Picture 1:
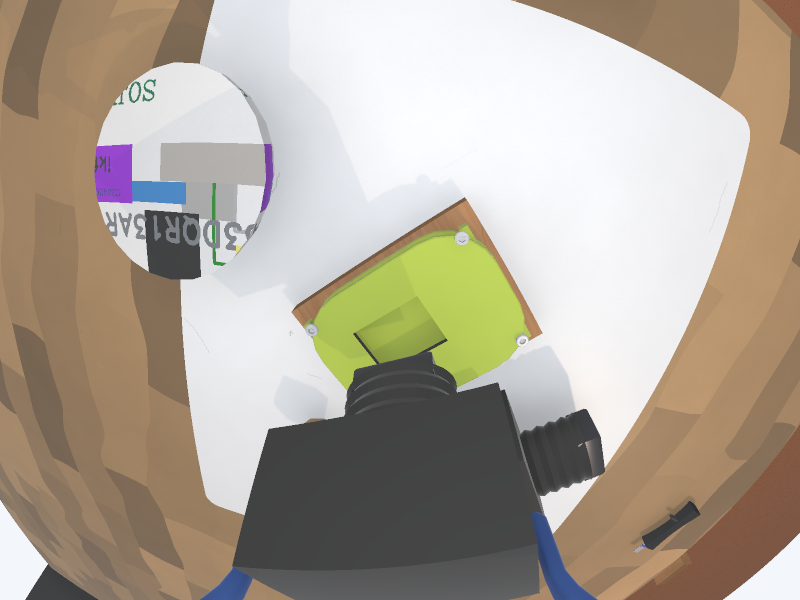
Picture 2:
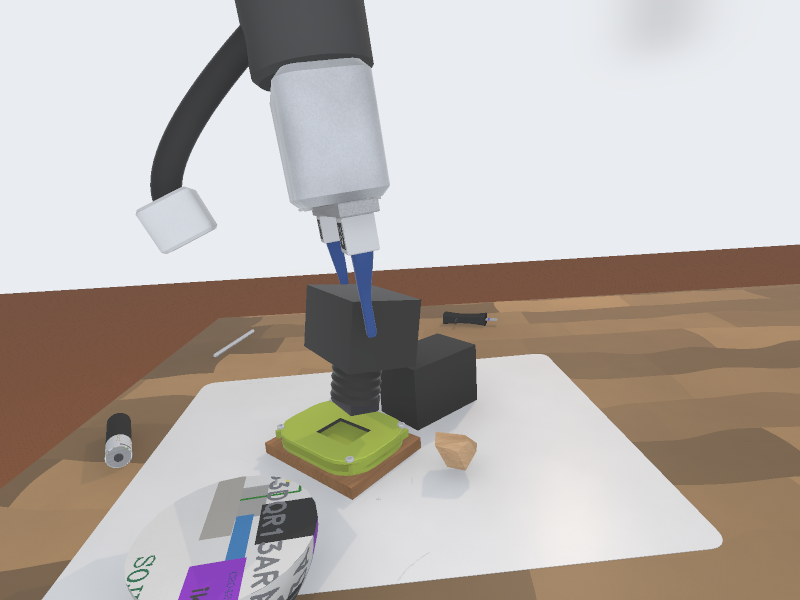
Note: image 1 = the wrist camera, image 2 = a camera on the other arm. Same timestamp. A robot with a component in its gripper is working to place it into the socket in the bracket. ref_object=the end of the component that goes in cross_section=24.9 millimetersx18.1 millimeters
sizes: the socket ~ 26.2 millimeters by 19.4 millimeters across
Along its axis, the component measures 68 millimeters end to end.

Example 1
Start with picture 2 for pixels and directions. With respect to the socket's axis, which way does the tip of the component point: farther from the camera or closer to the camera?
Closer
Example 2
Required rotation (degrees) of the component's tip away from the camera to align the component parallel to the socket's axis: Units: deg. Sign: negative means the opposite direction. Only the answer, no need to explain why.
5
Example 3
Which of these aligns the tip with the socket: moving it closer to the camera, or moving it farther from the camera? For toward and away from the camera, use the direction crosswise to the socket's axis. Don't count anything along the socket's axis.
Closer
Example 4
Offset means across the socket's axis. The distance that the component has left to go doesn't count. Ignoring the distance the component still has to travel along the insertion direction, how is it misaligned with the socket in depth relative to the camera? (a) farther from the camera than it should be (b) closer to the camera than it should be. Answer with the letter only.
a
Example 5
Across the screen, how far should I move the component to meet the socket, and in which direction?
7.8 mm to the left
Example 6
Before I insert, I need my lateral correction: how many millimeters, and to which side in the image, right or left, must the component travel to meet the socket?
7.8 mm, left
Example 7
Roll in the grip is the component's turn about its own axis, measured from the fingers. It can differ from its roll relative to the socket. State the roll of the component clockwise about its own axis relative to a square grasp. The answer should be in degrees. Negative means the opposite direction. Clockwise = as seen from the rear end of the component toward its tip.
-18
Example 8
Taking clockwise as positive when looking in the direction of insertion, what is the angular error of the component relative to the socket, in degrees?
16°
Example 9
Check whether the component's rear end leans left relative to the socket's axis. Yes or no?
No
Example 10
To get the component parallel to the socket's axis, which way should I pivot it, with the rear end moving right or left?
Left
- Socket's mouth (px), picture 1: (400, 337)
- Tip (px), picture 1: (401, 379)
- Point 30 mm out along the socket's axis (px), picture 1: (393, 389)
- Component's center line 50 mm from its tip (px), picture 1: (401, 524)
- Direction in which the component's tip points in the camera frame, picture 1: [0.00, -0.54, 0.84]
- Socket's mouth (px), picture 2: (343, 430)
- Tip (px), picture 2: (354, 406)
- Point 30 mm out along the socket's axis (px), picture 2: (338, 383)
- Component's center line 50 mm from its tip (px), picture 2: (359, 322)
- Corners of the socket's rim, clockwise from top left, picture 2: (316, 431), (340, 417), (371, 430), (347, 445)
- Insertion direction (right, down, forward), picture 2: [0.07, 0.96, 0.26]
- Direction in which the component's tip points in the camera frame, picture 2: [-0.08, 0.98, 0.16]
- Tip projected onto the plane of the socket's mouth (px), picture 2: (356, 427)
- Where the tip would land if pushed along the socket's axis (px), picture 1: (403, 357)
